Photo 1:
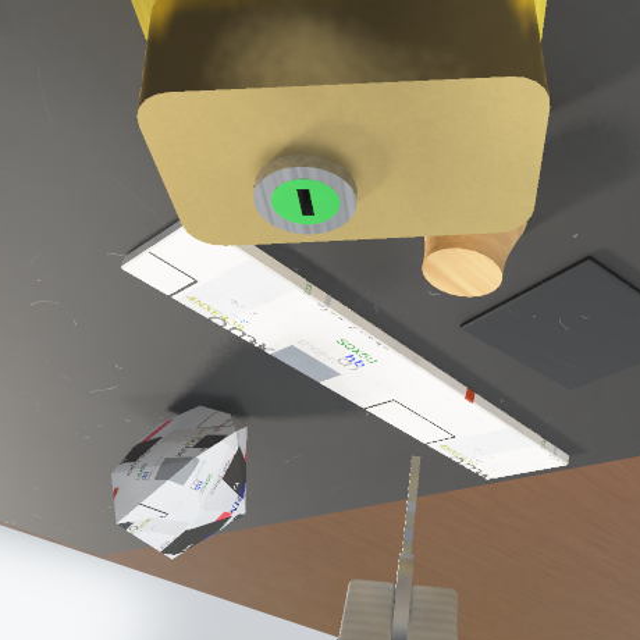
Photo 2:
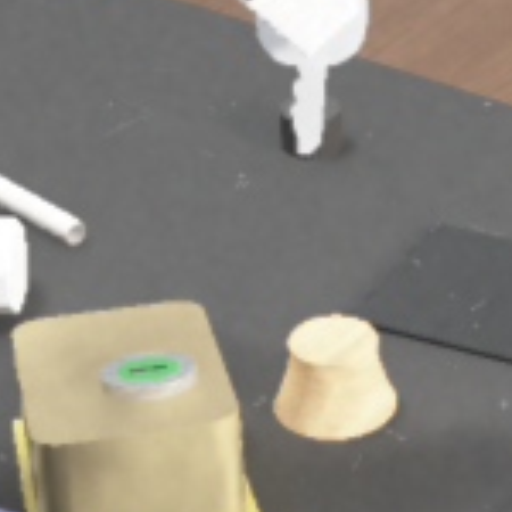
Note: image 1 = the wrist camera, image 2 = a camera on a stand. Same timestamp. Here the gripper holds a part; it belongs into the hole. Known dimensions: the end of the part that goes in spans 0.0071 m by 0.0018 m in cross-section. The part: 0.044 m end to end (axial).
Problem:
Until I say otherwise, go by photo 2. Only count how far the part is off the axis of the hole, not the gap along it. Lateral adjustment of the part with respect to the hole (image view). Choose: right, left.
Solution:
Left

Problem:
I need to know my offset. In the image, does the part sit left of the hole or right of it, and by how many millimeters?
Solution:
Right of it, 36.1 mm

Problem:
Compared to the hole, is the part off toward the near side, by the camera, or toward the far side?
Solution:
Toward the far side, 22.3 mm.

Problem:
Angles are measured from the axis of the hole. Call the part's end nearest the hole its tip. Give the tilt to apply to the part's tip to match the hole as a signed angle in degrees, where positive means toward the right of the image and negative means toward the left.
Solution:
+7°

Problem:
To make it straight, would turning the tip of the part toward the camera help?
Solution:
Yes

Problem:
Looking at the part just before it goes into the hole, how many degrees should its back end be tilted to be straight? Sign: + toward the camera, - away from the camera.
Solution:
-8°

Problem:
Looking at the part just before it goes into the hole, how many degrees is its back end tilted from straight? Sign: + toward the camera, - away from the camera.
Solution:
+8°
